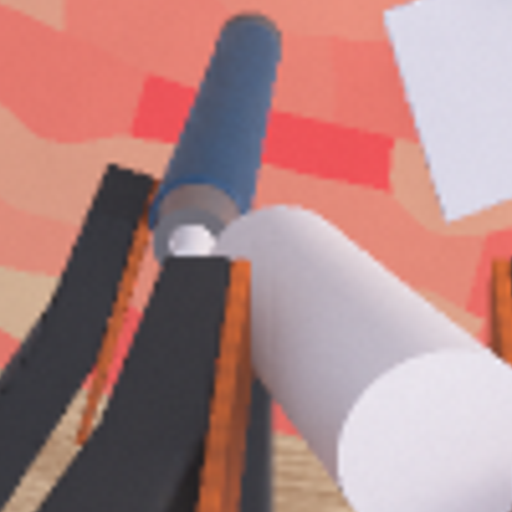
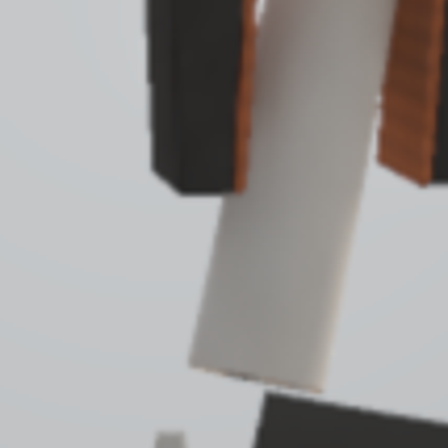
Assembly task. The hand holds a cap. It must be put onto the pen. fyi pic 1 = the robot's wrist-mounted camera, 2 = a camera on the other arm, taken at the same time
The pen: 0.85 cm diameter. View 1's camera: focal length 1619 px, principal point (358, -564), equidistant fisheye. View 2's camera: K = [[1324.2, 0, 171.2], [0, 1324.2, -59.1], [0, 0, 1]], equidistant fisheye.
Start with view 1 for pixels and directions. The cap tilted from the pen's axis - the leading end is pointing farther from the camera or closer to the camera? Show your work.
Leading end at (278, 275)
30 mm back along its center line: (367, 371)
If it were straight, that would be at (264, 405)
The difference has a component of 45.6 px closer to the camera
At about 12.38 px/mm, that's 45.6 / 12.38 = 3.7 mm
Its tail end leans asin(3.7 / 30) = 7° that way, so its leading end points farther from the camera
So: Farther
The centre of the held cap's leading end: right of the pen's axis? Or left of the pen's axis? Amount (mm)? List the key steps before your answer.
Leading end at (278, 275), pen at (187, 260)
Gap along the axis ≈ 4.4 mm
Pushed straight on, it lands at (279, 261)
Its miss has a component of 90.2 px right
Scale that way ≈ 11.03 px/mm
Offset = 90.2 / 11.03 = 8.2 mm
So: 8.2 mm right
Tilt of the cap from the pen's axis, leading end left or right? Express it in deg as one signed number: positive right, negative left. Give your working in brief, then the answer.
Leading end at (278, 275)
30 mm back along its center line: (367, 371)
If it were straight, that would be at (264, 405)
The difference has a component of 95.5 px right
At about 14.15 px/mm, that's 95.5 / 14.15 = 6.7 mm
Its tail end leans asin(6.7 / 30) = 13° that way, so its leading end points left
So: -13
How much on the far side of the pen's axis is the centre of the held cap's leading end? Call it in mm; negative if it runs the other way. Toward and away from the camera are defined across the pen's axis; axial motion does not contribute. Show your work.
View 1: leading end at (278, 275), pen at (187, 260)
View 2: leading end at (255, 380), pen at (171, 430)
Let g be the gap along the axis, d the offset away from view 1's camera, and s the offset to the right in view 1
s ≈ 8.2 mm
In view 1 it looks -0.8 mm out along the axis: 0.33 g + 0.94 d - 0.08 s = -0.8
In view 2 it looks 4.7 mm out along the axis: 0.99 g - 0.17 d + 0.02 s = 4.7
Solving: g = 4.3 mm, d = -1.7 mm
So: -1.7
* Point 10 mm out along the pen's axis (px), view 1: (177, 296)
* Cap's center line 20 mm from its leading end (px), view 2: (295, 179)
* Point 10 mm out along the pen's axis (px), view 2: (170, 325)
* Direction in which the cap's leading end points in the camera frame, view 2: [-0.21, 0.92, -0.33]
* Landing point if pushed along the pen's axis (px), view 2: (255, 425)
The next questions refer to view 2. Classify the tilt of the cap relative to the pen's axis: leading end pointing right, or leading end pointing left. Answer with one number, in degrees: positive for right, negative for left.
-12
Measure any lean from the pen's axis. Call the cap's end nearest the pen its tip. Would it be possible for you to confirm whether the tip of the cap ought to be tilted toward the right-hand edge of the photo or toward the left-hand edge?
It ought to be tilted toward the right-hand edge.
